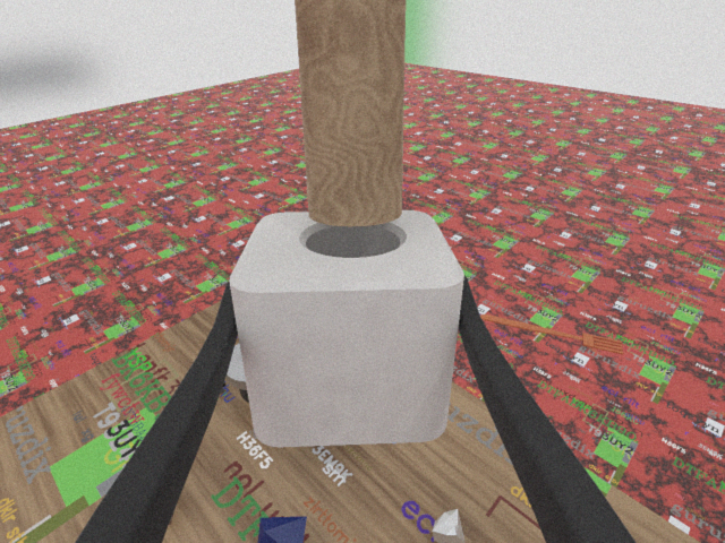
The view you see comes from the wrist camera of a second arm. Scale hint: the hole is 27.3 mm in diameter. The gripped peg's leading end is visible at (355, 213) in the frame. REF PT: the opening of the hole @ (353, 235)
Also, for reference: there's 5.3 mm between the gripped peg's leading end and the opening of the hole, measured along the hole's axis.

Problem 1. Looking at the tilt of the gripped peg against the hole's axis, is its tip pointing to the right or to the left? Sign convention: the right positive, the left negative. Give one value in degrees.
1
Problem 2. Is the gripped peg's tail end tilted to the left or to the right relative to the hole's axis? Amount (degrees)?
1 degree left
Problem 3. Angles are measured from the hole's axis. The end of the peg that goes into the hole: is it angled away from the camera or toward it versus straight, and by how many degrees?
Toward the camera, 4°
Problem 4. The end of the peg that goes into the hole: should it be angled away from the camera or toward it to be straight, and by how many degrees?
Away from the camera, 4°
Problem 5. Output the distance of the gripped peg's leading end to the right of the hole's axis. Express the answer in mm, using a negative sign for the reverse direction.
0.7
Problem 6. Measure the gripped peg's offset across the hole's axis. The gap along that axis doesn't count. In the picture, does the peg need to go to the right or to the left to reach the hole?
It needs to go to the left.
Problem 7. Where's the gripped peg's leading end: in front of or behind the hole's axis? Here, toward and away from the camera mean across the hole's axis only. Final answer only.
Behind
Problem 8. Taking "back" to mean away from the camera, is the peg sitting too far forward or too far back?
too far back
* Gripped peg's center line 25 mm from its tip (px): (353, 122)
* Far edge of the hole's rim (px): (352, 219)
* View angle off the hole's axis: 68 degrees
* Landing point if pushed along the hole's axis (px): (355, 230)
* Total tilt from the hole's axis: 4 degrees
